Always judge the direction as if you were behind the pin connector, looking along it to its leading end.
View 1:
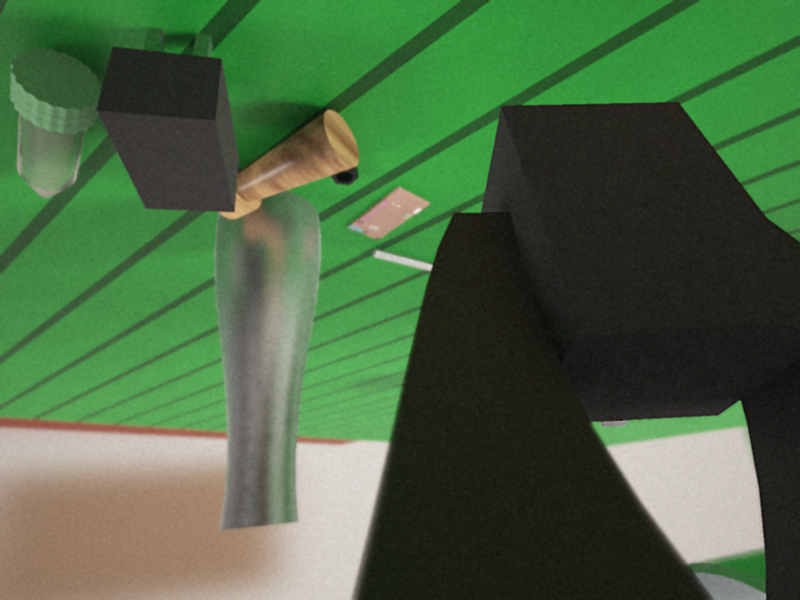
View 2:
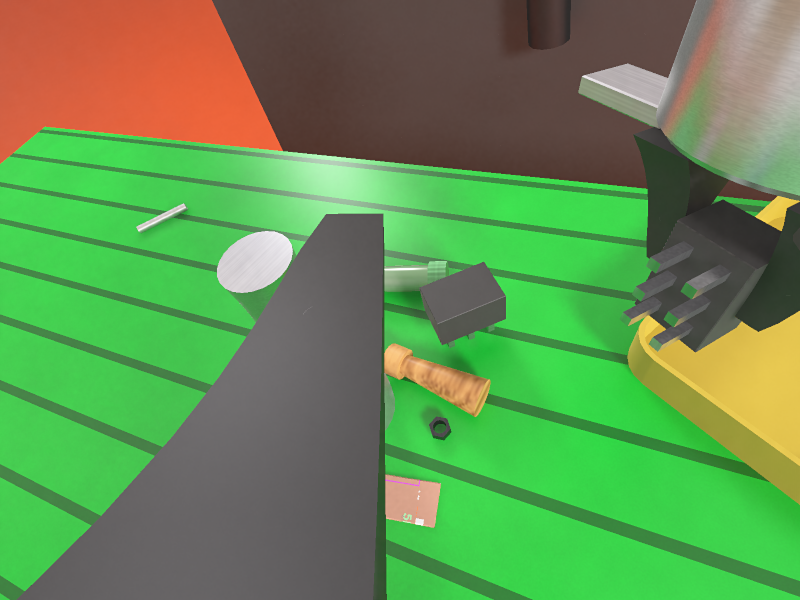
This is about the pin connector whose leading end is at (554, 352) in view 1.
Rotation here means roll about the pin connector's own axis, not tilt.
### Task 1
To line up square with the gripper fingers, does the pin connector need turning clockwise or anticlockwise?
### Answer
clockwise

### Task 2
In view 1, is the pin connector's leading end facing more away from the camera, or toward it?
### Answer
away

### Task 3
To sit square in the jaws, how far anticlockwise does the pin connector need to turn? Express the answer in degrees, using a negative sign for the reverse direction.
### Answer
-1.7
